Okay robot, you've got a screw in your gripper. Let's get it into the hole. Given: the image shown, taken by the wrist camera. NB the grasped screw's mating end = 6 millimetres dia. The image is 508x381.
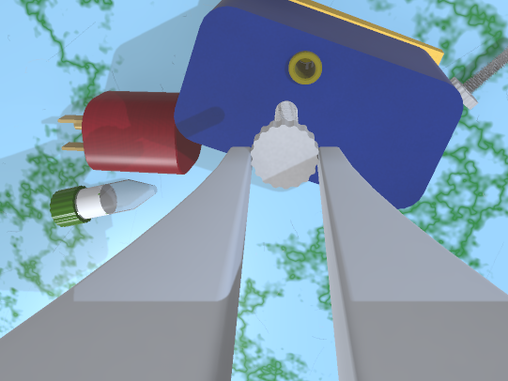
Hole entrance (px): (305,68)
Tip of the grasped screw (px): (286,111)
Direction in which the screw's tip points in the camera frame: [0.01, -0.26, 0.96]
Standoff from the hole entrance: 0.0302 m
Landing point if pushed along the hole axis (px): (291,78)
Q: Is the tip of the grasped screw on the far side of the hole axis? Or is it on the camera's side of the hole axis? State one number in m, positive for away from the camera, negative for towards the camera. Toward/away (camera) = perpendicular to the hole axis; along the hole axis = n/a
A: +0.0037
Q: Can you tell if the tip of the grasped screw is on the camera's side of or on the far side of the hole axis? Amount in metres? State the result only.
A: Far side, 0.0037 m
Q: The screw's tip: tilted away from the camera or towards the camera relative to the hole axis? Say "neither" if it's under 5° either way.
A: neither
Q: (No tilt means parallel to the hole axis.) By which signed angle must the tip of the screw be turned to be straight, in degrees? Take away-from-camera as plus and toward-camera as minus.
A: -3.3°
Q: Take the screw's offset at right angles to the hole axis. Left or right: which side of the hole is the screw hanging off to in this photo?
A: left
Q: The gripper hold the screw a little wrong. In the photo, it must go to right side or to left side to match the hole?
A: Right side
